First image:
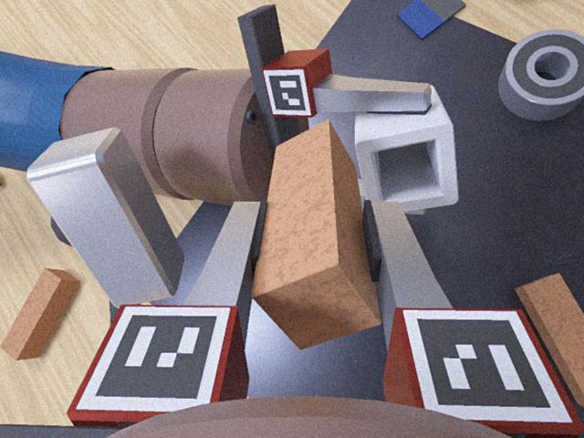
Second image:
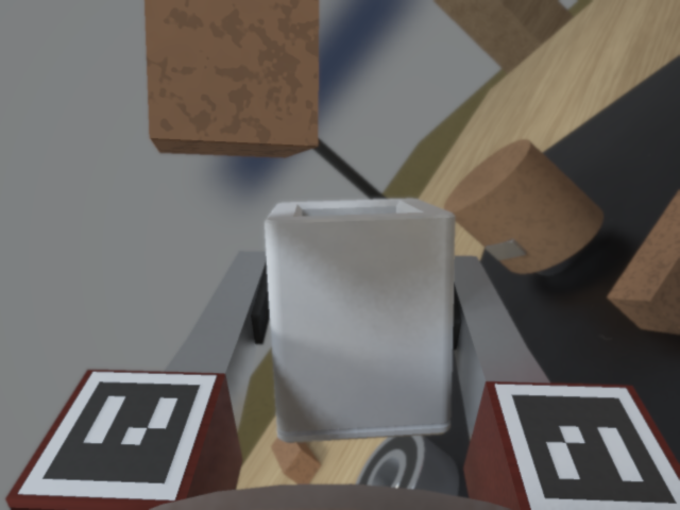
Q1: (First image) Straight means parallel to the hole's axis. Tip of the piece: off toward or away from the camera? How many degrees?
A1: Toward, 2°

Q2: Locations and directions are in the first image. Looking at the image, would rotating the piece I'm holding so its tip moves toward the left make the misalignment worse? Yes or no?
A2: Yes

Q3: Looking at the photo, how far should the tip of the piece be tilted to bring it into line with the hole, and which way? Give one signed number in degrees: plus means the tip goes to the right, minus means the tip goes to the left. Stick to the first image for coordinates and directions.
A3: 5°

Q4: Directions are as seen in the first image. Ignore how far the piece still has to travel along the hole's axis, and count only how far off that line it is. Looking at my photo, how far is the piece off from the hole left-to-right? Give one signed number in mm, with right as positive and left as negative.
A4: -26 mm

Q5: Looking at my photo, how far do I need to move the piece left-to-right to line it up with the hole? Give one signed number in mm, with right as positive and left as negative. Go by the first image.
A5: +26 mm

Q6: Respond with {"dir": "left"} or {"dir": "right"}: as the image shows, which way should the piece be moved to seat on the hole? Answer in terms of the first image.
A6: {"dir": "right"}

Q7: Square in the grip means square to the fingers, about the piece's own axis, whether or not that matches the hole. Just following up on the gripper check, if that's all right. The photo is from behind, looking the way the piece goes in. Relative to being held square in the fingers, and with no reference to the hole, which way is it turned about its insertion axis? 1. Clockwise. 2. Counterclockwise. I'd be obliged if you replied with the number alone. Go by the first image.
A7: 2

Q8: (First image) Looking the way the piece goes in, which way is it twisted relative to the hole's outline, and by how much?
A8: Counterclockwise, 15°

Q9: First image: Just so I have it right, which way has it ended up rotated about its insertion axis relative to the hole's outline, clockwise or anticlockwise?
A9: Anticlockwise

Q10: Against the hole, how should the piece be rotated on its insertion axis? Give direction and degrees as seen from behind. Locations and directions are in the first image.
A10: Clockwise 15°

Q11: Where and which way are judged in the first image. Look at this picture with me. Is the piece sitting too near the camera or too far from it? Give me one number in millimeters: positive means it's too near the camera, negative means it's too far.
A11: +12 mm

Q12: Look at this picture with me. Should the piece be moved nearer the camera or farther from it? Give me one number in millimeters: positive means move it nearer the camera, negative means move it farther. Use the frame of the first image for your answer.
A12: -12 mm

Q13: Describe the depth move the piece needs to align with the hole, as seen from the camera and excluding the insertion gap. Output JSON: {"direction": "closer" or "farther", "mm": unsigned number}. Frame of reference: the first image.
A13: {"direction": "farther", "mm": 12}
